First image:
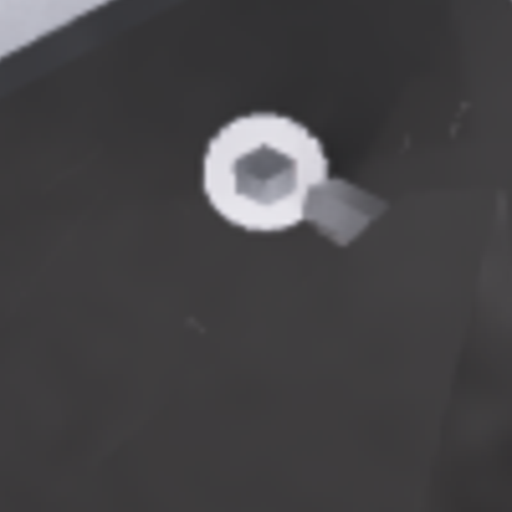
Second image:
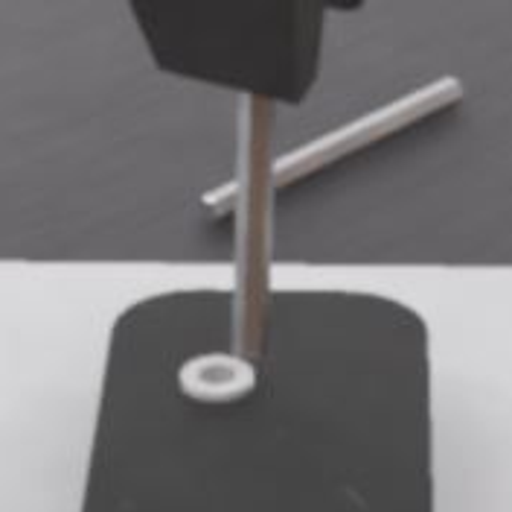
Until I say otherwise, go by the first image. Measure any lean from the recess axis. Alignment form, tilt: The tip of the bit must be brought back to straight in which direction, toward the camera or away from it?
The tip must be brought back 8° toward the camera.

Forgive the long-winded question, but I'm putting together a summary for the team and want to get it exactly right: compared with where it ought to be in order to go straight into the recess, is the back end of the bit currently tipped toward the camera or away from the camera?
Toward

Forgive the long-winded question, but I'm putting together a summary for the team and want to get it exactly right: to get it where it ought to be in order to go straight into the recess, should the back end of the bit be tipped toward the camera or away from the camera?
Away

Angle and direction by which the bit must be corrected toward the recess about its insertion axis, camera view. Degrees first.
22° counterclockwise

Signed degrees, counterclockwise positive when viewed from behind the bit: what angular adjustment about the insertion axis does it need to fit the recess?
+22

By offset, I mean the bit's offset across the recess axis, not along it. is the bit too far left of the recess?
no

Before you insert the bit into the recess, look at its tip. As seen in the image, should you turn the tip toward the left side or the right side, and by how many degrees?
The right side, 19 degrees

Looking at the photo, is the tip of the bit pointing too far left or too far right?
It's pointing too far left.

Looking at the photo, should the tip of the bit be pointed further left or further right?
It should be pointed further right.

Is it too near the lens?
No
